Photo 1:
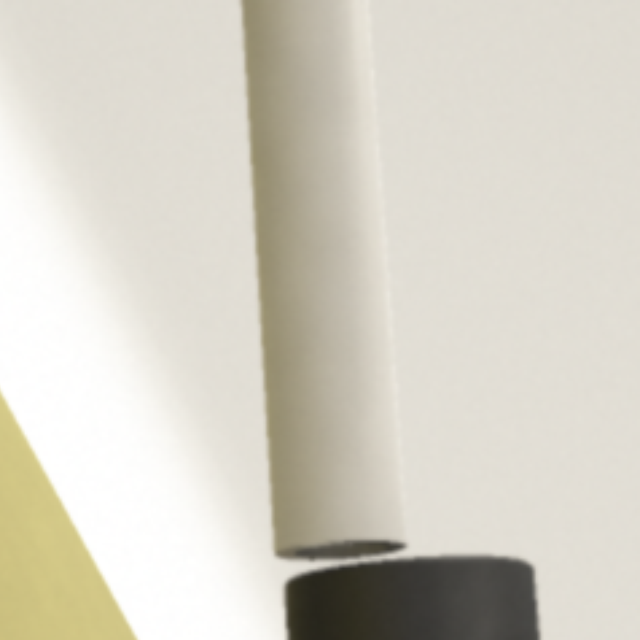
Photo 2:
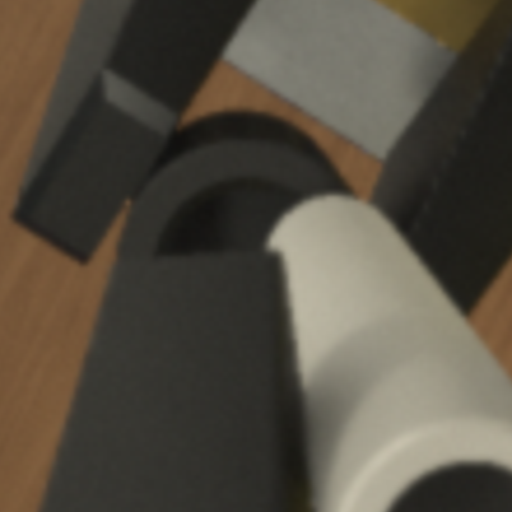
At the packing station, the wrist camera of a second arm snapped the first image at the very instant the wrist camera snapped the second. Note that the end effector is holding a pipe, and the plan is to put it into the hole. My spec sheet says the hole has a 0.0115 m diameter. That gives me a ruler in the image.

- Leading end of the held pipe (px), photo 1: (340, 550)
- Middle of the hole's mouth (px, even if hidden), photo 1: (408, 573)
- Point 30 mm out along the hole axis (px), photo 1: (380, 189)
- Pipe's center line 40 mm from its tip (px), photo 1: (306, 30)
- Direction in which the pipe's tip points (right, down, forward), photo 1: [0.07, 0.99, -0.14]
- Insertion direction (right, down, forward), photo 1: [0.07, 0.99, -0.14]
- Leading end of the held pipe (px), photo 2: (334, 264)
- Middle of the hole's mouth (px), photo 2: (247, 271)
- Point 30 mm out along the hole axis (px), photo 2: (257, 333)
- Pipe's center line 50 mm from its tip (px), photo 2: (388, 381)
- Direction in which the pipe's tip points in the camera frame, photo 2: [-0.07, -0.05, 1.00]
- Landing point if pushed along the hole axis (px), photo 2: (333, 262)
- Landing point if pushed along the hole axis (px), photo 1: (342, 571)

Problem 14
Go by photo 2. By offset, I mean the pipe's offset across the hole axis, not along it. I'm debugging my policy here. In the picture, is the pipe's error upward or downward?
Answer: Upward

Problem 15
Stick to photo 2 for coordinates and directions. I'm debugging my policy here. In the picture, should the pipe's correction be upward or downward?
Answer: Downward

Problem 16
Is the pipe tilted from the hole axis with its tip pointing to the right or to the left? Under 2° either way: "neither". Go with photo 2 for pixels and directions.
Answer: neither
